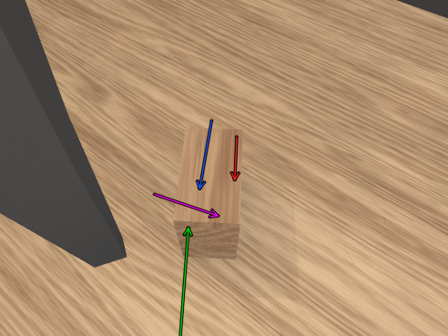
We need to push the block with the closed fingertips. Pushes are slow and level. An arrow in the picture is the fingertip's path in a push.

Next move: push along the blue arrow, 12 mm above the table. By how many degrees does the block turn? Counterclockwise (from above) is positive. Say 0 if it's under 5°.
23
